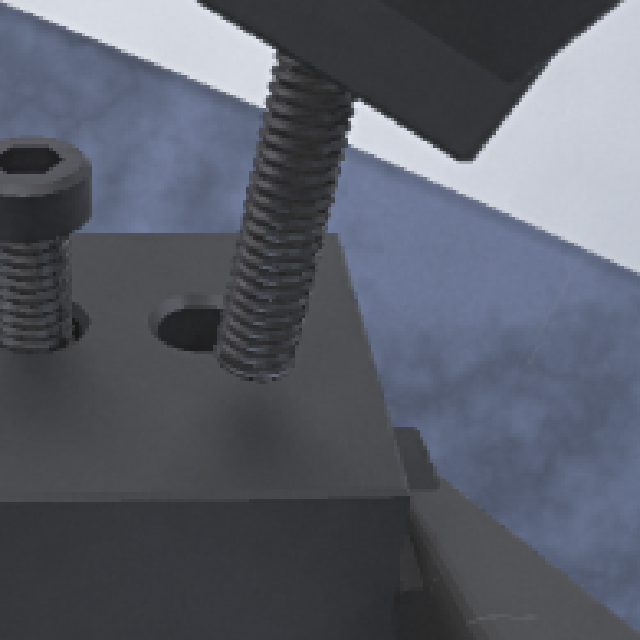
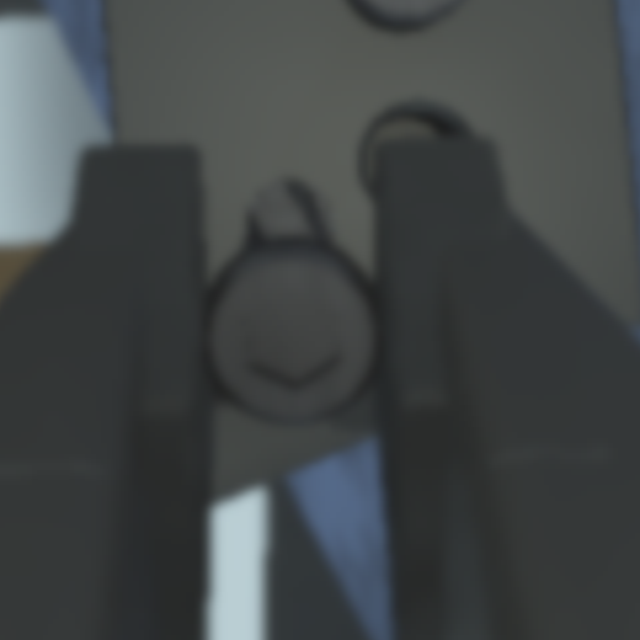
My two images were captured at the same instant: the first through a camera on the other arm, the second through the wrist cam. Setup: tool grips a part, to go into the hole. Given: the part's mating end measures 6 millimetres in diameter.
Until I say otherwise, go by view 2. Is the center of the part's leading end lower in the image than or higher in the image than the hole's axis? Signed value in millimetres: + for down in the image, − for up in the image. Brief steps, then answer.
Tip at [289, 220], hole at [418, 161]
Gap along the axis ≈ 2.7 mm
Pushed straight in, it lands at [289, 220]
Its miss has a component of 58.3 px down in the image
Scale that way ≈ 14.58 px/mm
Offset = 58.3 / 14.58 = 4.0 mm
So: +4.0
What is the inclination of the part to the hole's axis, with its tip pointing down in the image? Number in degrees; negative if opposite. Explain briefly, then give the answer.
Tip at [289, 220]
30 mm back along its center line: [291, 310]
If it were straight, that would be at [281, 231]
The difference has a component of 79.0 px down in the image
At about 18.73 px/mm, that's 79.0 / 18.73 = 4.2 mm
Its back end leans asin(4.2 / 30) = 8° that way, so its tip points up in the image
So: -8
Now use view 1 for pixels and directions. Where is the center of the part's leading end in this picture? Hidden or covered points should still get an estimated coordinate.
[253, 359]
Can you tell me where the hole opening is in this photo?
[202, 322]
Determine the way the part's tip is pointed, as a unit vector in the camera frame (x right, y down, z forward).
[-0.16, 0.84, 0.52]
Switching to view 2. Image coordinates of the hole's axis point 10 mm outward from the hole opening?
[426, 160]
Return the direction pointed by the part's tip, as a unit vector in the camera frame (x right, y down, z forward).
[-0.04, -0.03, 1.00]
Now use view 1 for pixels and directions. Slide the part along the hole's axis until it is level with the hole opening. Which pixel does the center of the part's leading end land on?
[251, 390]
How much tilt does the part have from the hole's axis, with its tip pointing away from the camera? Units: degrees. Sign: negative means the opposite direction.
-1
